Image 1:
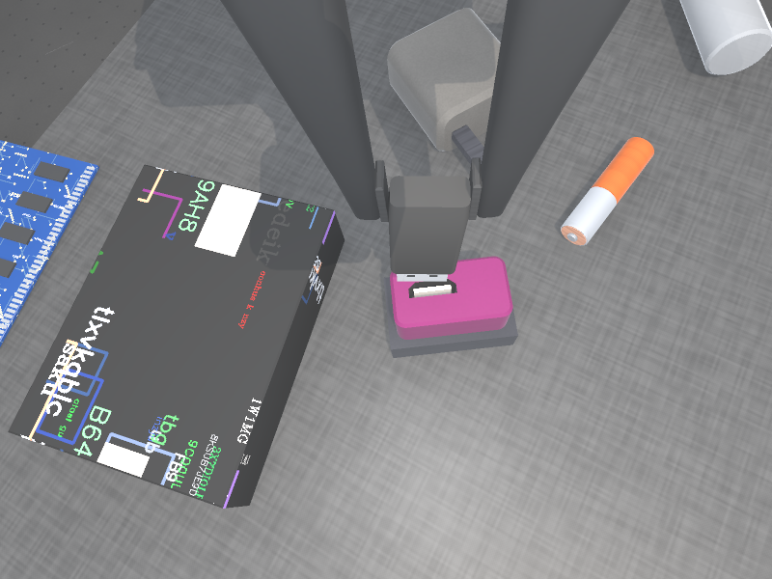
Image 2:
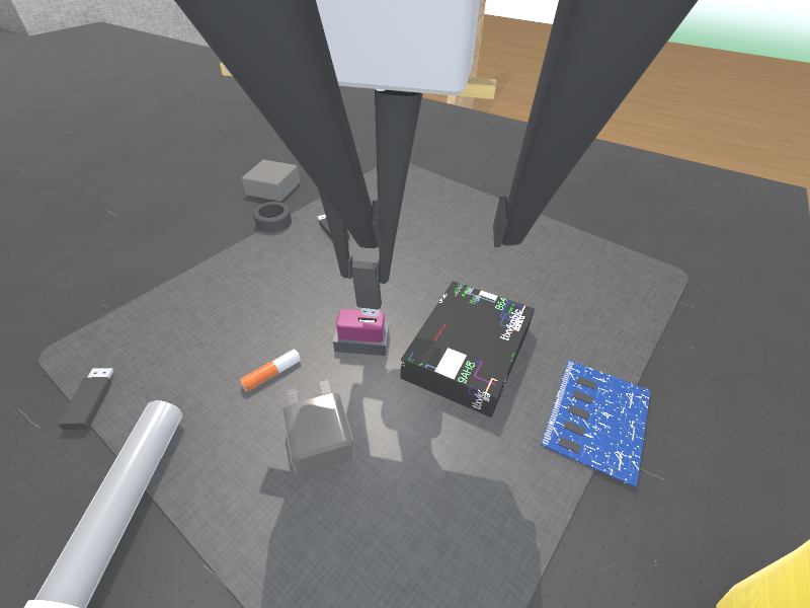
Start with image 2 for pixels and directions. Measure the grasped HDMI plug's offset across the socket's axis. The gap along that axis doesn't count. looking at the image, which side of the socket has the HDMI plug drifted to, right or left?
right
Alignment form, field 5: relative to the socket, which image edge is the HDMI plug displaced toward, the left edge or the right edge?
Right edge
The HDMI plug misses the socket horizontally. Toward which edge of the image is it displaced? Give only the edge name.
right
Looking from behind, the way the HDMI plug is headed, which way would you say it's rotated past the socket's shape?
Clockwise.
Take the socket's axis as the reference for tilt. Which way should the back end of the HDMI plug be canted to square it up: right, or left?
It should be canted right.
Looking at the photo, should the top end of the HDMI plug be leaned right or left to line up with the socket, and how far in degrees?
Right, 3°
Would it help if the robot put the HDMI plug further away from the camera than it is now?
Yes
